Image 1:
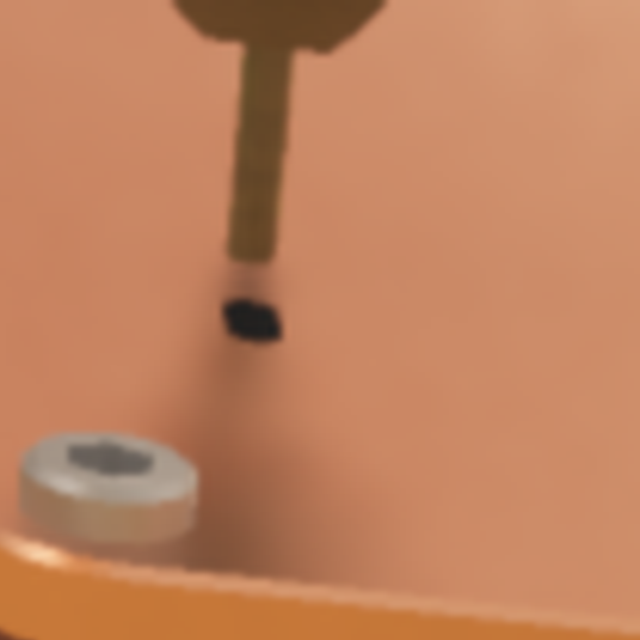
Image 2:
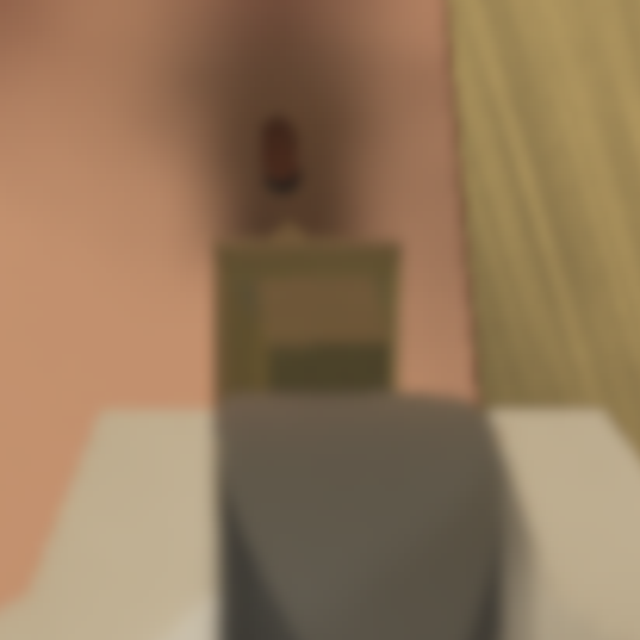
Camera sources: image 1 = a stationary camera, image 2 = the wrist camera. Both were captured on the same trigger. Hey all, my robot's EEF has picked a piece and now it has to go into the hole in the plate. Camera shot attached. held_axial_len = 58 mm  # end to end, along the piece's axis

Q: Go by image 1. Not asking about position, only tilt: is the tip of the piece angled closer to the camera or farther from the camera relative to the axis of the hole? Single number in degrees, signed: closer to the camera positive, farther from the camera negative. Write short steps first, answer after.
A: If it were straight, the piece would be seen about 72° from end-on
It's seen about 72° from end-on
Its back end leans 72 - 72 = 0°
Answer: 0
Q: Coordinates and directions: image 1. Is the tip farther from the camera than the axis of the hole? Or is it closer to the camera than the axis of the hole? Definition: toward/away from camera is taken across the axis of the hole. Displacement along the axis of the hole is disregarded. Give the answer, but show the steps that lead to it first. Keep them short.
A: Image 1: tip at (252, 247), hole at (252, 321)
Image 2: tip at (288, 261), hole at (280, 155)
Let g be the gap along the axis, d the offset away from image 1's camera, and s the offset to the right in image 1
s ≈ -0.3 mm
In image 1 it looks 2.9 mm out along the axis: 0.95 g + 0.32 d = 2.9
In image 2 it looks 6.7 mm out along the axis: 0.27 g + 0.96 d - 0.1 s = 6.7
Solving: g = 0.8 mm, d = 6.7 mm
Answer: Farther
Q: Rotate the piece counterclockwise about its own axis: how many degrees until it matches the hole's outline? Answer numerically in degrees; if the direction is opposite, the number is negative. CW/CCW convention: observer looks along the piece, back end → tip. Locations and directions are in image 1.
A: 5
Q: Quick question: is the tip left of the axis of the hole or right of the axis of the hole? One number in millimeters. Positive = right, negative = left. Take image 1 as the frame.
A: -0.3
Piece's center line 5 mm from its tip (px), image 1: (262, 126)
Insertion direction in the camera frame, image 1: [-0.15, 0.85, 0.51]
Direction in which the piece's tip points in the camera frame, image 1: [-0.12, 0.85, 0.51]
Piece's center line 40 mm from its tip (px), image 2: (344, 535)
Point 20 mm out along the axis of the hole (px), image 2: (292, 254)
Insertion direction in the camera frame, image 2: [0.00, -0.15, 0.99]
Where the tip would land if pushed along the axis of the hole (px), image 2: (287, 257)
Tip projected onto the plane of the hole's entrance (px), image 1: (250, 267)
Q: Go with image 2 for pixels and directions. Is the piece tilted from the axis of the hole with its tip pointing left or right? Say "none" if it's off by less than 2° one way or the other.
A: none
